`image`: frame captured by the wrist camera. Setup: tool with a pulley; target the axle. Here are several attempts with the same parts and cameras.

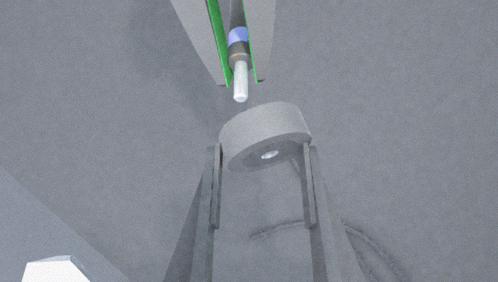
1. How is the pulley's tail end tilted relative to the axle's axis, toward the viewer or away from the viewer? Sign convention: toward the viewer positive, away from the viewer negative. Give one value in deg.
-2
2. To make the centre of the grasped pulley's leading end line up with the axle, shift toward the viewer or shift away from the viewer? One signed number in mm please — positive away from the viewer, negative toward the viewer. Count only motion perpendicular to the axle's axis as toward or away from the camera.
-1
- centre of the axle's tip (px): (240, 99)
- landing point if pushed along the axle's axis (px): (258, 101)
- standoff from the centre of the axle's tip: 11 mm

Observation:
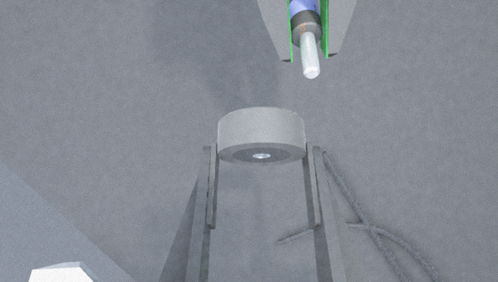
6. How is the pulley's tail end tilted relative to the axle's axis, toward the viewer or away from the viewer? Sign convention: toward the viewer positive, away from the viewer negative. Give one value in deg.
-9
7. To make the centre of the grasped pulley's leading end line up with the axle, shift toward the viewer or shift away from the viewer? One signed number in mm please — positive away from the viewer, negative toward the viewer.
-14
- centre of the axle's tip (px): (312, 74)
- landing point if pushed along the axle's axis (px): (260, 103)
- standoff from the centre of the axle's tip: 10 mm
